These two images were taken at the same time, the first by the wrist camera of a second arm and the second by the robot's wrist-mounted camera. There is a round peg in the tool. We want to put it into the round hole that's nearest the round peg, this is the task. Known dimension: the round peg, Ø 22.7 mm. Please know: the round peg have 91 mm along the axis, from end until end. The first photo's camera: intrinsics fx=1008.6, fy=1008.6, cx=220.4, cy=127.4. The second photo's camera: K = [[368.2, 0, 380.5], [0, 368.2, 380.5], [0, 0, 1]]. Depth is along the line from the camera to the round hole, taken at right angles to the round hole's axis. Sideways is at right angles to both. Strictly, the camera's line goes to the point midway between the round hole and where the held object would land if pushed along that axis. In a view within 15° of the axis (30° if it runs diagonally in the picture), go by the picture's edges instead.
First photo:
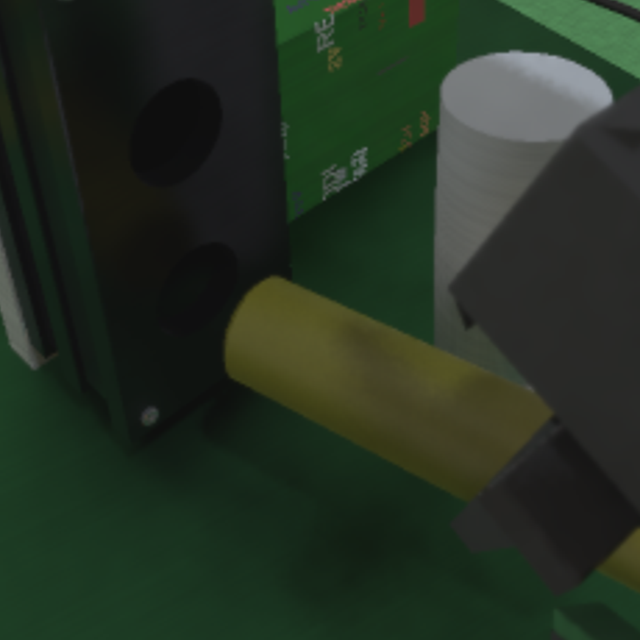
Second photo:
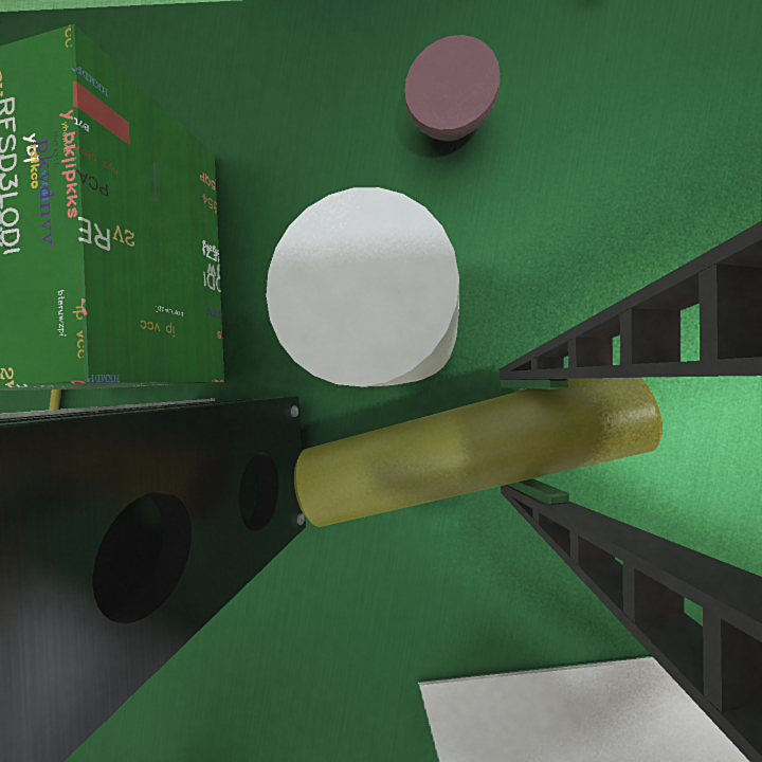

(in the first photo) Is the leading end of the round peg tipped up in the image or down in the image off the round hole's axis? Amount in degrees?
Down, 10°
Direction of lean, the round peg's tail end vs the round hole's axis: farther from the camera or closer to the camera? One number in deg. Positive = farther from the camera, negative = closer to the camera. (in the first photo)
+7
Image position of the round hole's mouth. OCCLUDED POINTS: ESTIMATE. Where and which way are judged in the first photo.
[198, 289]
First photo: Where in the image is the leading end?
[252, 325]
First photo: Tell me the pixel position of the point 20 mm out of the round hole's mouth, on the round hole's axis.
[260, 337]
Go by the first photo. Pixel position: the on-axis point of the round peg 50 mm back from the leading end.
[477, 435]
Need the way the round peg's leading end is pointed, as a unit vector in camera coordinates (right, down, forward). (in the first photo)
[-0.80, -0.30, 0.52]
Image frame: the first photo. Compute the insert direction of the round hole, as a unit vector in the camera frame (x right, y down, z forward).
[-0.65, -0.38, 0.66]
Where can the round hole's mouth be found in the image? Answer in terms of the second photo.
[260, 490]
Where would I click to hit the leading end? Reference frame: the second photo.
[310, 487]
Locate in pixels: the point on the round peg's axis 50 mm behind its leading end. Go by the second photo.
[478, 445]
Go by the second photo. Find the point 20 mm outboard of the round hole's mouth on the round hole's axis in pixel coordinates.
[322, 490]
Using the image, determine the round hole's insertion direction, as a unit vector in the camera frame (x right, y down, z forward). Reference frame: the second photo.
[-0.98, 0.06, 0.20]
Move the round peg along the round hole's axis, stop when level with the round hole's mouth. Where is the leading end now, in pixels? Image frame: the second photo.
[260, 487]
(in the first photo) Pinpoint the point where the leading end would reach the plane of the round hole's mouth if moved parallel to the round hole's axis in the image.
[201, 287]
